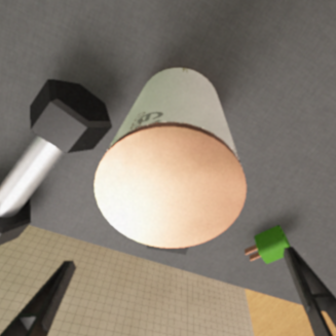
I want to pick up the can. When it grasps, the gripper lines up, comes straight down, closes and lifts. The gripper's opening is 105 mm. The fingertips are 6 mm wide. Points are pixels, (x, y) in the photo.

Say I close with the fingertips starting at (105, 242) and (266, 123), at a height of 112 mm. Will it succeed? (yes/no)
yes
